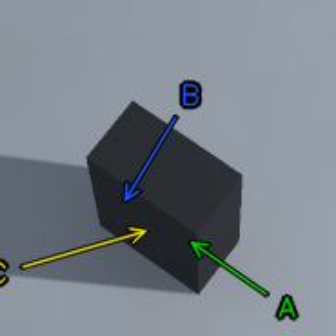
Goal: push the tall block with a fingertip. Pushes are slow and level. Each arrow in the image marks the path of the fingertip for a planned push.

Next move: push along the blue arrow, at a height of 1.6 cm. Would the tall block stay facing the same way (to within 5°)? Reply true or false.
false
